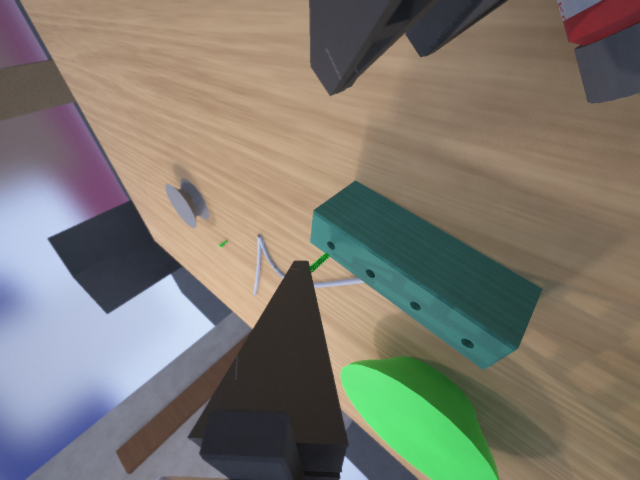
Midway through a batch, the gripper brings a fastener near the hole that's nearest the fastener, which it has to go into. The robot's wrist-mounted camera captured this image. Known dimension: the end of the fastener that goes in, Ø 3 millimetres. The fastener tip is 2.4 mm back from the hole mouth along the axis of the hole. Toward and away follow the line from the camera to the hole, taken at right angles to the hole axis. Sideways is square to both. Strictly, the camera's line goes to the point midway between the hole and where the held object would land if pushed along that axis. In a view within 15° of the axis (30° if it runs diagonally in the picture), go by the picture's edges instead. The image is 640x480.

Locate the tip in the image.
x=327, y=254

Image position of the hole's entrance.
x=330, y=245

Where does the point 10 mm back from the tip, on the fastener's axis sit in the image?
x=313, y=267

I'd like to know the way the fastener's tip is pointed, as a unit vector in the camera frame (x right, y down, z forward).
[0.66, -0.53, 0.53]

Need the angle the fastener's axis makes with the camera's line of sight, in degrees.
58°

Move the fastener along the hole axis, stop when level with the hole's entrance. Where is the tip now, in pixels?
x=331, y=251

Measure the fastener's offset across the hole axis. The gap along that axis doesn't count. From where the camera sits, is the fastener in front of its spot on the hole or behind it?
behind

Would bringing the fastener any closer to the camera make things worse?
No

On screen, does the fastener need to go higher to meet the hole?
Yes

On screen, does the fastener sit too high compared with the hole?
No

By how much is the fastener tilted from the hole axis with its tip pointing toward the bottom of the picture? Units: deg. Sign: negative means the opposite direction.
0

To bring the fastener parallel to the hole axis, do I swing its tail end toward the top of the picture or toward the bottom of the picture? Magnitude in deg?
0°
